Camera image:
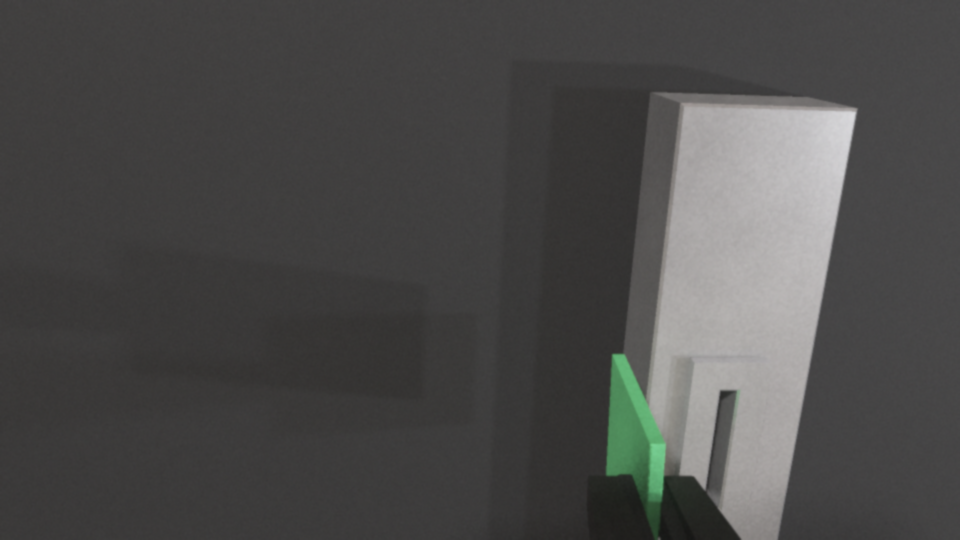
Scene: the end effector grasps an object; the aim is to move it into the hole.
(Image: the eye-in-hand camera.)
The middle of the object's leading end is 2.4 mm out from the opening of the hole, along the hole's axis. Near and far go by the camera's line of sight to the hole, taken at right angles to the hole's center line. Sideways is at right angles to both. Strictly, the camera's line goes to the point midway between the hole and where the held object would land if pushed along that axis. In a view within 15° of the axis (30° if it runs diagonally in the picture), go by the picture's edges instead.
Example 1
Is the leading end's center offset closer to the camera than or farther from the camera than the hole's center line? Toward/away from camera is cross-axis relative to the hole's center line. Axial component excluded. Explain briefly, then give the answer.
Leading end at [614, 416], hole at [720, 451]
Gap along the axis ≈ 2.4 mm
Pushed straight in, it lands at [611, 410]
Its miss has a component of 88.8 px closer to the camera
Scale that way ≈ 4.66 px/mm
Offset = 88.8 / 4.66 = 19.1 mm
Final answer: closer
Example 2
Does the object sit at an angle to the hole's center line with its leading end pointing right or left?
right
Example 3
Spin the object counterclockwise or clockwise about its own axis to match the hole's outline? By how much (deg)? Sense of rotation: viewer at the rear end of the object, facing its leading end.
clockwise, 2°
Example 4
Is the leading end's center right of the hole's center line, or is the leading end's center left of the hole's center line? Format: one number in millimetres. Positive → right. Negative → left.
-13.3
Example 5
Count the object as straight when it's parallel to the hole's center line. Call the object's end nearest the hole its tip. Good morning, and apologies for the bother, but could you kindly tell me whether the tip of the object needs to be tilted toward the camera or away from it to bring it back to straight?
Toward
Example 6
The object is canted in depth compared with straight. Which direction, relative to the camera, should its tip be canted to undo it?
Toward the camera
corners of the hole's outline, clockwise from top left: [720, 391], [738, 391], [719, 508], [703, 509]
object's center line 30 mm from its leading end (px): [649, 513]
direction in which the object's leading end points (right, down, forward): [0.00, -0.28, 0.96]
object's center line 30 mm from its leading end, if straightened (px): [664, 519]
